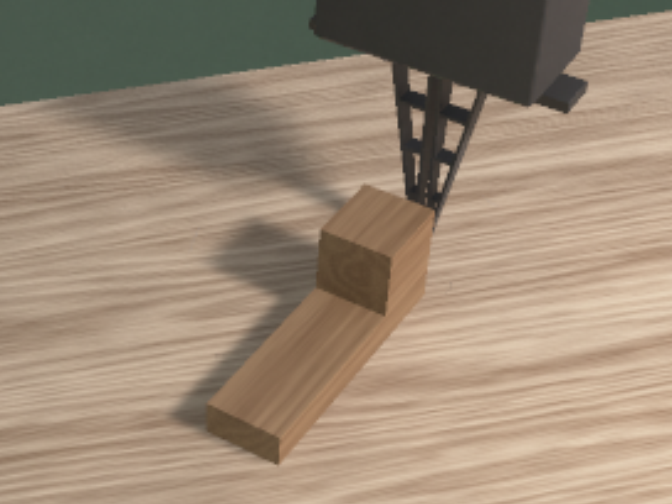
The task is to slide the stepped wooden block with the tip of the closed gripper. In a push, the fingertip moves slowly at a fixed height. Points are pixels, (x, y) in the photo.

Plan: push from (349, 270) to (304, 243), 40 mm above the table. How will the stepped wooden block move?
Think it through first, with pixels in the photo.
In the photo, it goes mostly left.
The center of mass is at (342, 307). Projected to the push's height, it's at (346, 268).
The push's line passes through the center of mass.
Pushing left, through the center of mass, slides it with almost no turn.
Answer: It slides along with almost no turn.
